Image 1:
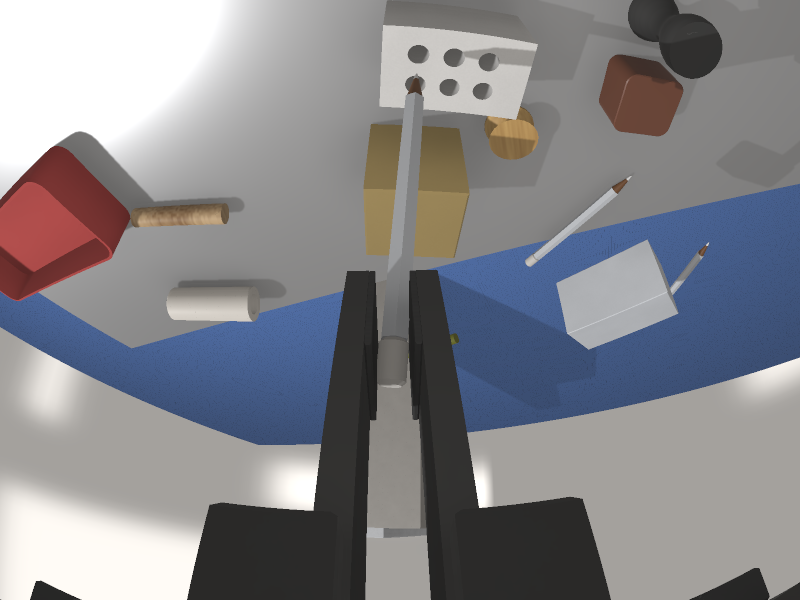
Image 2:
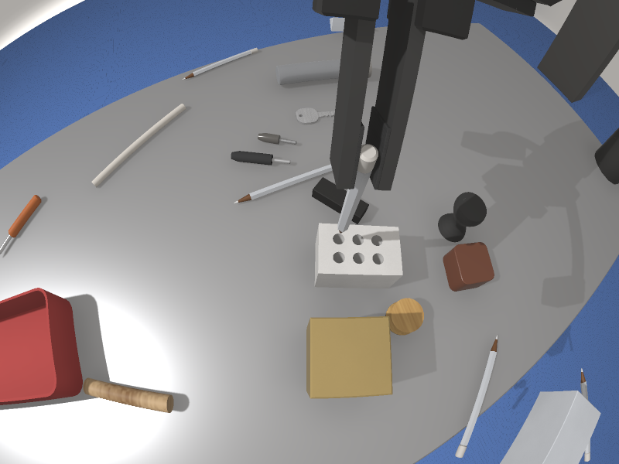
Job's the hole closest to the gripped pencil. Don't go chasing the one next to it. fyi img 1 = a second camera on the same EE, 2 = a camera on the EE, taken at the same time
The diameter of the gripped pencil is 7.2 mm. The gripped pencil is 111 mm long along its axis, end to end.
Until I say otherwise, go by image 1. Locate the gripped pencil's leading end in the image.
(416, 74)
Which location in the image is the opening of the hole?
(418, 54)
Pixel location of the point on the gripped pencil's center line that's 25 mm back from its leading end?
(413, 117)
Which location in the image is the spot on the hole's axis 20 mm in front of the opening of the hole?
(419, 75)
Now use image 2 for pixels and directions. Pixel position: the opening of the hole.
(338, 238)
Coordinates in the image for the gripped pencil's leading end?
(340, 233)
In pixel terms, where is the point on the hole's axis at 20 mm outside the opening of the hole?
(342, 227)
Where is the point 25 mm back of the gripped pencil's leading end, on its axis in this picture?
(344, 222)
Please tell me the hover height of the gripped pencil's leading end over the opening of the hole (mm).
14.8 mm
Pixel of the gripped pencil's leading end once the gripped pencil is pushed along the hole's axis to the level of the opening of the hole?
(337, 241)
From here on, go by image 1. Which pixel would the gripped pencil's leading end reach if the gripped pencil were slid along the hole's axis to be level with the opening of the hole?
(415, 58)
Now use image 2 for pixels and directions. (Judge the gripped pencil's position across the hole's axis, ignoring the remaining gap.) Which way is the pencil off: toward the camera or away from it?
Toward the camera, 2.3 mm.
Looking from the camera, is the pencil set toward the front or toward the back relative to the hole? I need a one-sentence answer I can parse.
It is set toward the front.
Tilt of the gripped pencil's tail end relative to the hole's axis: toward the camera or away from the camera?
toward
